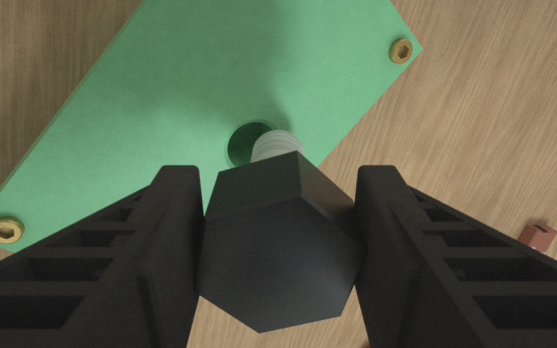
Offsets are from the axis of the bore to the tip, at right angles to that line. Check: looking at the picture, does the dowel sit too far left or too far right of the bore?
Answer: Too far right

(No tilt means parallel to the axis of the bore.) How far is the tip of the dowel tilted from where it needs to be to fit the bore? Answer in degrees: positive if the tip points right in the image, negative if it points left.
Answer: +19°
